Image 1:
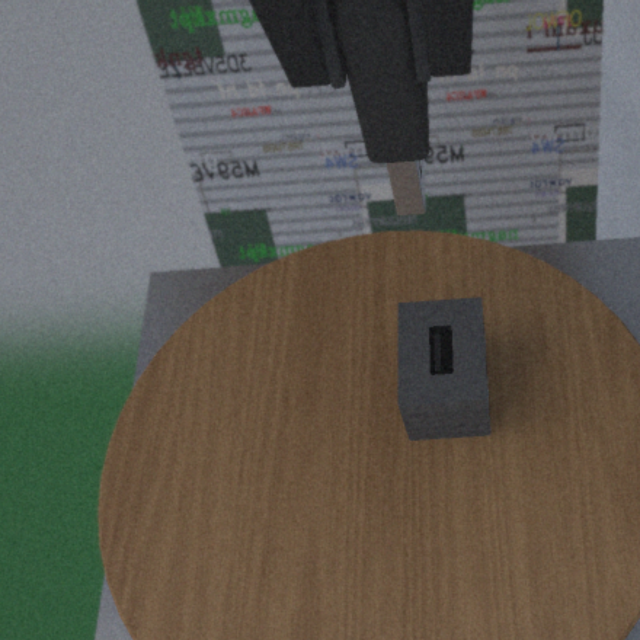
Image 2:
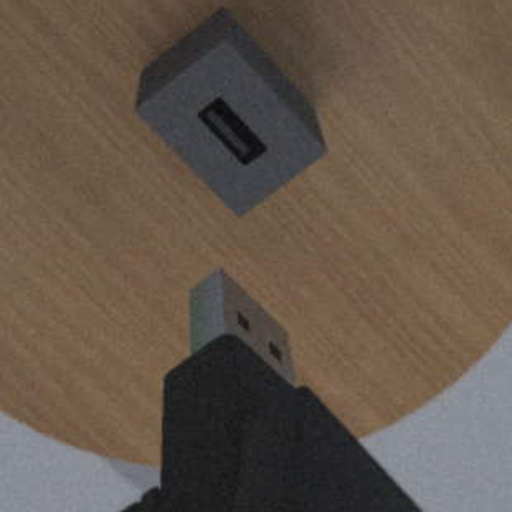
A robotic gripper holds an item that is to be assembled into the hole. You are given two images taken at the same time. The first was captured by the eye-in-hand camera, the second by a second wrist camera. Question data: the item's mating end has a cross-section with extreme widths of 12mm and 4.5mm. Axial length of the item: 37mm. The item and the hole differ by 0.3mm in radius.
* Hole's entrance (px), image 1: (441, 349)
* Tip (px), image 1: (411, 185)
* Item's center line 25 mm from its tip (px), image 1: (381, 33)
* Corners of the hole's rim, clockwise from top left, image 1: (429, 326), (451, 324), (453, 373), (430, 375)
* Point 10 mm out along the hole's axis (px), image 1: (435, 320)
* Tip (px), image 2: (239, 310)
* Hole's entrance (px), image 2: (232, 131)
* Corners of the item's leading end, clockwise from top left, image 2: (188, 289), (220, 265), (288, 331), (257, 353)
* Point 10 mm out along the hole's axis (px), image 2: (234, 163)
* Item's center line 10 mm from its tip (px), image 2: (245, 382)
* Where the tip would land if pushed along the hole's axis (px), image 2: (228, 127)
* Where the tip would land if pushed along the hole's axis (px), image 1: (441, 345)

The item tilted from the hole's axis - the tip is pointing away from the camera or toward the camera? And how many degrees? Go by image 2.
Toward, 2°

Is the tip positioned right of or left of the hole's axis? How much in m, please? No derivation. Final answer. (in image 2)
Left, 0.0006 m

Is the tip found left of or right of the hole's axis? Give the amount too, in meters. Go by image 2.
Left, 0.0006 m

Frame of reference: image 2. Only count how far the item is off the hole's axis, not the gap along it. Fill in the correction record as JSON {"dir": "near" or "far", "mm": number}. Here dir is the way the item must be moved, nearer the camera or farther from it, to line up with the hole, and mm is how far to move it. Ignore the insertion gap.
{"dir": "far", "mm": 0.9}
